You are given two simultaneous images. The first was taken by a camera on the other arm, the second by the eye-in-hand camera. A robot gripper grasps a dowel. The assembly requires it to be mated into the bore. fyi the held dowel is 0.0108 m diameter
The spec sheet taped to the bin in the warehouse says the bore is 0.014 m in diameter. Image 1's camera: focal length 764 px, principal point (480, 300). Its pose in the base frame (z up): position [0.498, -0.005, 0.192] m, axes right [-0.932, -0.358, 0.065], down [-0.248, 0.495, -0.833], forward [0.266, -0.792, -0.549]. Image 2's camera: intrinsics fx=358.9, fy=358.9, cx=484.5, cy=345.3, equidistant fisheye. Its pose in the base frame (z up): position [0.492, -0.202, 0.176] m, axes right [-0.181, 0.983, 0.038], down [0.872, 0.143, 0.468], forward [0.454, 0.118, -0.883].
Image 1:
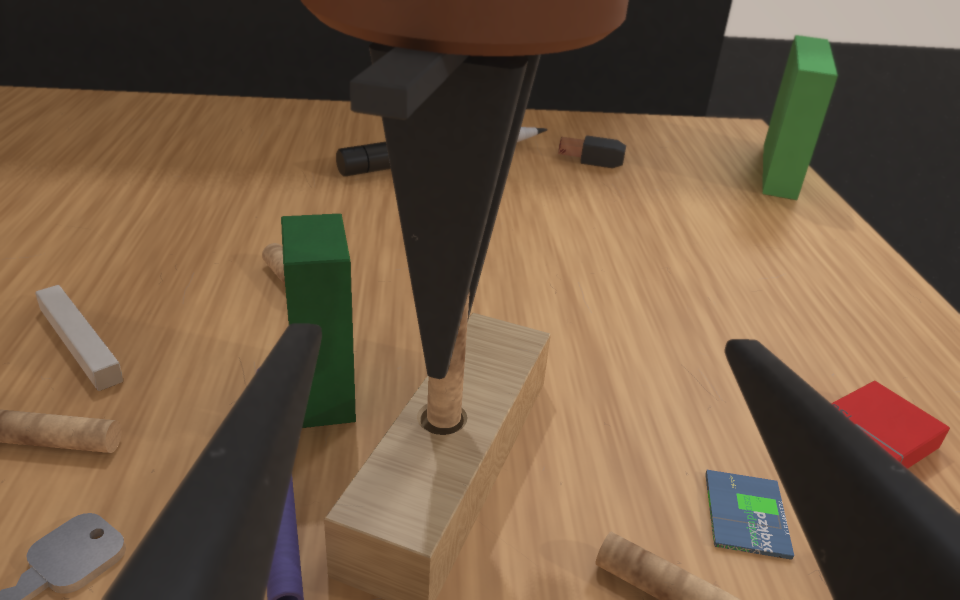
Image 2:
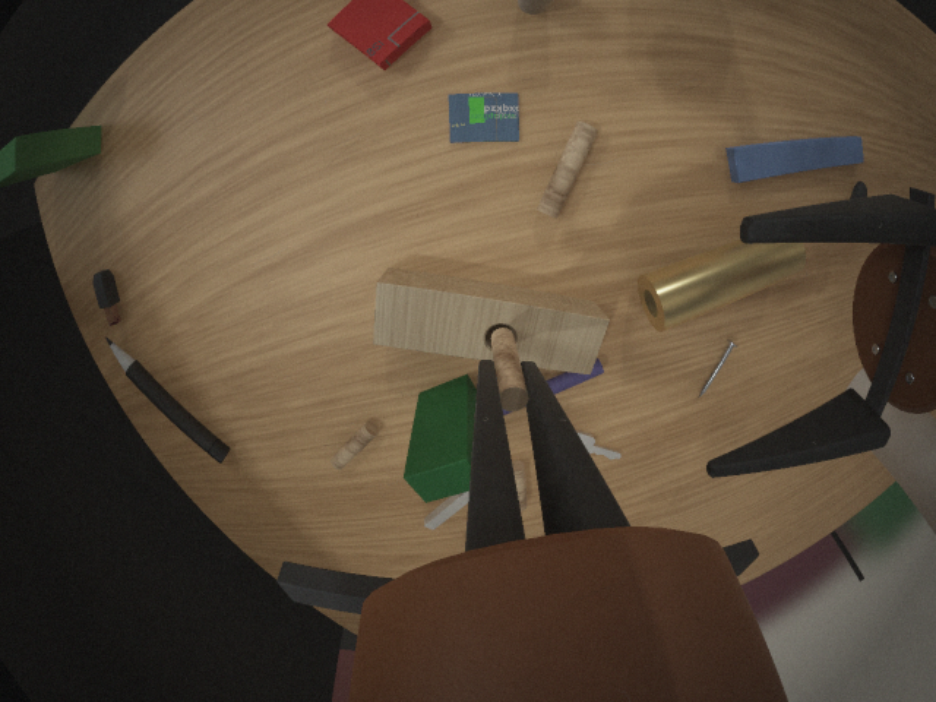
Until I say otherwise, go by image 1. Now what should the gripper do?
It's lined up and straight, so slide it straight in.
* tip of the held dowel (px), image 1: (443, 416)
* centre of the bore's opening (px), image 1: (442, 417)
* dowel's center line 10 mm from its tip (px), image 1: (445, 392)
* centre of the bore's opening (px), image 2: (500, 338)
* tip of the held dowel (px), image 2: (502, 338)
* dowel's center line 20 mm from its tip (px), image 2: (506, 359)
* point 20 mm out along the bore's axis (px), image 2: (504, 359)
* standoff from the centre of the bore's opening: 1.2 mm
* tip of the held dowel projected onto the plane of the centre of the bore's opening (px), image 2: (502, 337)
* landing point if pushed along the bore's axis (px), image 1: (443, 419)
